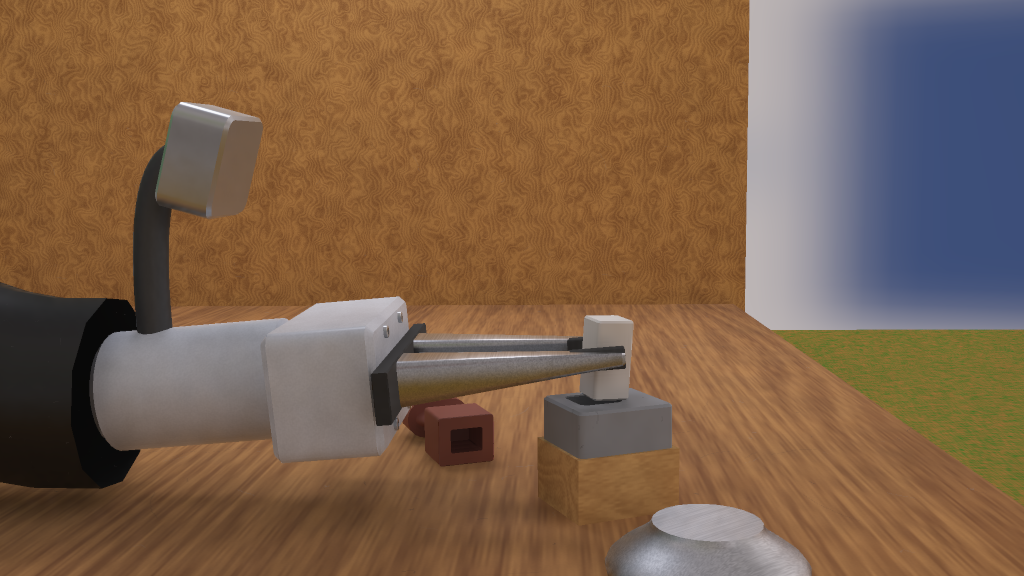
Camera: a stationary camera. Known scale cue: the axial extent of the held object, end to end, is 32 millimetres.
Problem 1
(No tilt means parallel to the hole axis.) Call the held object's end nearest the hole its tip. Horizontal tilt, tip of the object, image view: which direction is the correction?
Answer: Right

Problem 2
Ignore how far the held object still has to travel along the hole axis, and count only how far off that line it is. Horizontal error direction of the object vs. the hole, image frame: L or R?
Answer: R
